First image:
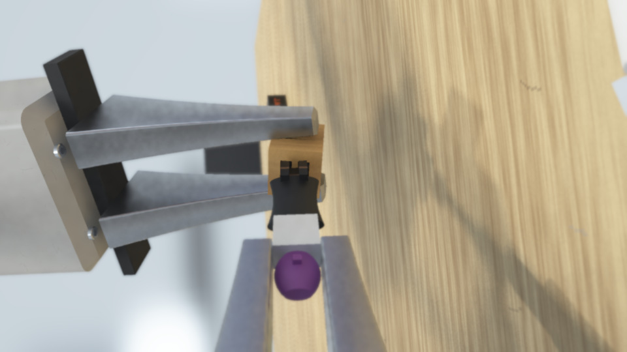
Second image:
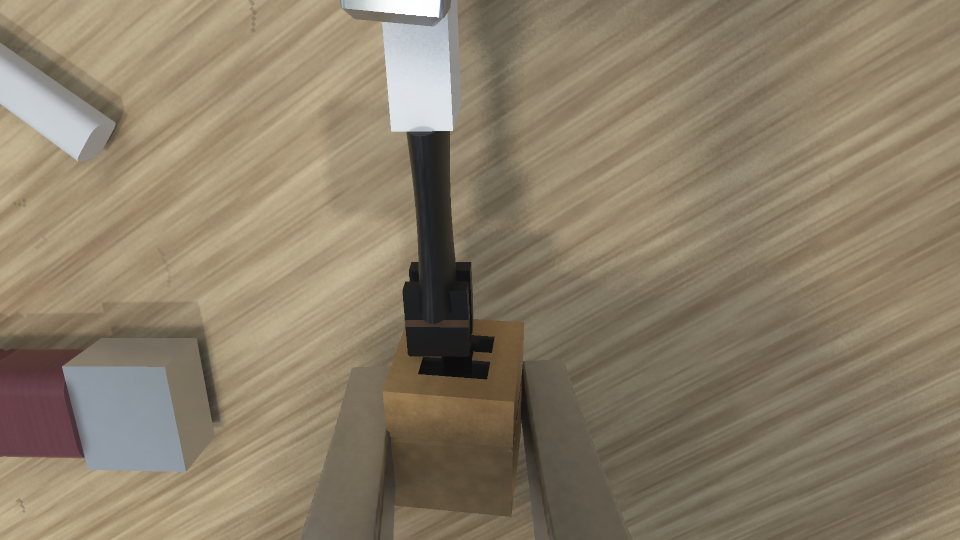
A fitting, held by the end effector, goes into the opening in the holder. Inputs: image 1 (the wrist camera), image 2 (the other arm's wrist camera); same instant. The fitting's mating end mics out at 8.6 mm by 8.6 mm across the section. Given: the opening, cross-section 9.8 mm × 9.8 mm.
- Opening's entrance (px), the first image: (294, 174)
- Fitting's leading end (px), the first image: (294, 171)
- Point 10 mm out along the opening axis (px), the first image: (291, 189)
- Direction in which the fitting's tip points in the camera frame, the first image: [-0.05, -0.46, 0.88]
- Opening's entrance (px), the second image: (457, 354)
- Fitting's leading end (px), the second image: (442, 340)
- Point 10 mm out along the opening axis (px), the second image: (455, 298)
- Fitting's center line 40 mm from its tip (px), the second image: (424, 59)
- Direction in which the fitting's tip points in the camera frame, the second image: [0.03, 0.89, 0.45]
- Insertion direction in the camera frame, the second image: [0.01, 0.84, 0.54]
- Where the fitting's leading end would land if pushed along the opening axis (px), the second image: (442, 353)
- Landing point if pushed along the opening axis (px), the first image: (294, 168)
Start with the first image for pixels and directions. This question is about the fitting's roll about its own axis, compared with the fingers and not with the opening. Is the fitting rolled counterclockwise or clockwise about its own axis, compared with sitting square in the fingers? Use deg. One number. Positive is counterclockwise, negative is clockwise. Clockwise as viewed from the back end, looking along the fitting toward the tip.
0
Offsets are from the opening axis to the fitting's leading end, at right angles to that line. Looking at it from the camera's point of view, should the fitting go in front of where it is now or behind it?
behind
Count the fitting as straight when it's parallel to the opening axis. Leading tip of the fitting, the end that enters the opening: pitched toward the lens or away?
Away
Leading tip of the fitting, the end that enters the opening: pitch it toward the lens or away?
Toward the lens
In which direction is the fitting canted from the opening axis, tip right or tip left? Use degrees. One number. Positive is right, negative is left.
-5
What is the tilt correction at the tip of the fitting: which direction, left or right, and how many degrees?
Right, 5°
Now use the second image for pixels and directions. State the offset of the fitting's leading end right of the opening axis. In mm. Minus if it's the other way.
-2
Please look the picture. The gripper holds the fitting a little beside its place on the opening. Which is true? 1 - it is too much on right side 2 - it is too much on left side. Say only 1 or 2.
2
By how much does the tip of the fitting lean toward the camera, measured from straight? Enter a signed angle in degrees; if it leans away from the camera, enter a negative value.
6°
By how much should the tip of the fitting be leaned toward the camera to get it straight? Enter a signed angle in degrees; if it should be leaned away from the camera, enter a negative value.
-6°
